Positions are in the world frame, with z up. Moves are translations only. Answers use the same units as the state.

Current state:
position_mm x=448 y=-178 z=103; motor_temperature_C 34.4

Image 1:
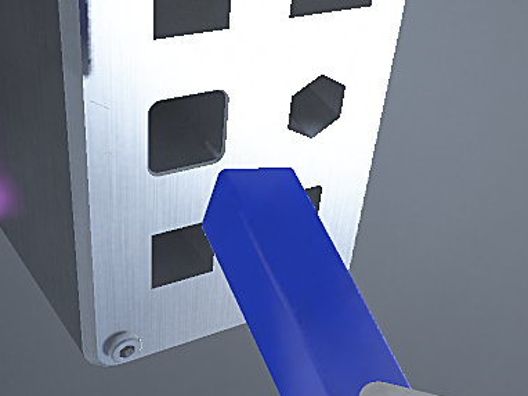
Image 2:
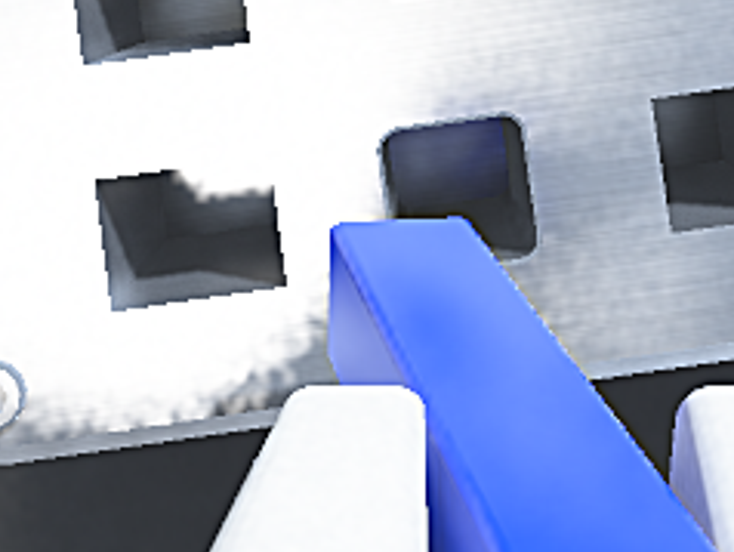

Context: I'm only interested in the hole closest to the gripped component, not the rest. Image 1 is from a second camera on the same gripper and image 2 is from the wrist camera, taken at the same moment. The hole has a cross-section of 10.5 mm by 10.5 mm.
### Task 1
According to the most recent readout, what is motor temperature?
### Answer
34.4 C
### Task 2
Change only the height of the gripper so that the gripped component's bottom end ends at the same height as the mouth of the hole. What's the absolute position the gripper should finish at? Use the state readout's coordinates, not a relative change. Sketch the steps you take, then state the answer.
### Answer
Now at x=448 y=-178 z=103
Move by x=0 y=0 z=-20
x: 448 + 0 = 448
y: -178 + 0 = -178
z: 103 - 20 = 83
Answer: x=448 y=-178 z=83
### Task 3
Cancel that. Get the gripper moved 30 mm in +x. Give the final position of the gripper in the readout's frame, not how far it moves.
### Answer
x=478 y=-178 z=103
